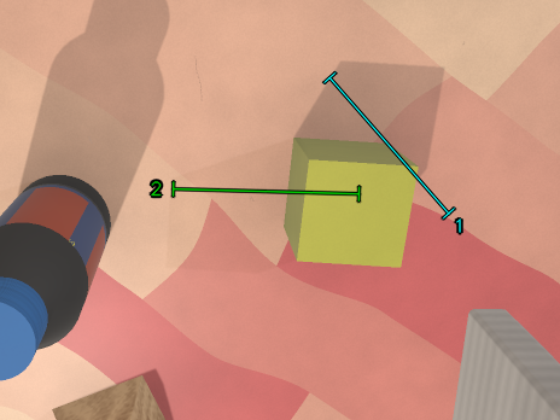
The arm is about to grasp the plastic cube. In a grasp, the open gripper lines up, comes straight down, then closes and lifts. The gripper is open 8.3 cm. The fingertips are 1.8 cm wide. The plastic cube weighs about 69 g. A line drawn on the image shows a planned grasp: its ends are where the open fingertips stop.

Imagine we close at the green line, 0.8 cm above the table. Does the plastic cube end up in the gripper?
No.
